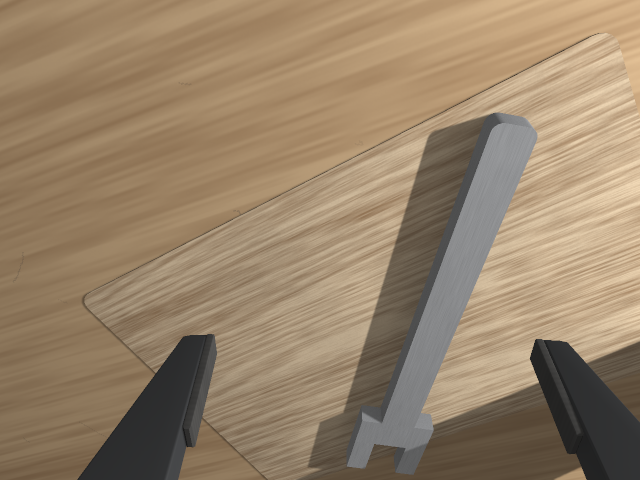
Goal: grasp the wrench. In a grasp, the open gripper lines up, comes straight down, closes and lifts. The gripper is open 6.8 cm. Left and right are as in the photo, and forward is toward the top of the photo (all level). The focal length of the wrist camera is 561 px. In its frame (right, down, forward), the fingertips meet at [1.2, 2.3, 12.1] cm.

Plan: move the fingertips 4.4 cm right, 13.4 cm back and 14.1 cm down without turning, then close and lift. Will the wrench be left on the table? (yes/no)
no

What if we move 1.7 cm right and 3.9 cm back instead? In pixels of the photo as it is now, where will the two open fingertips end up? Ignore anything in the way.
[298, 454] and [567, 459]

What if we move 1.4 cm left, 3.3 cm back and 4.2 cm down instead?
[206, 324] and [425, 328]

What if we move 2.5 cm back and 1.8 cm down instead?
[236, 361] and [491, 365]

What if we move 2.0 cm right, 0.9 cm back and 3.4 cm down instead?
[313, 280] and [563, 283]
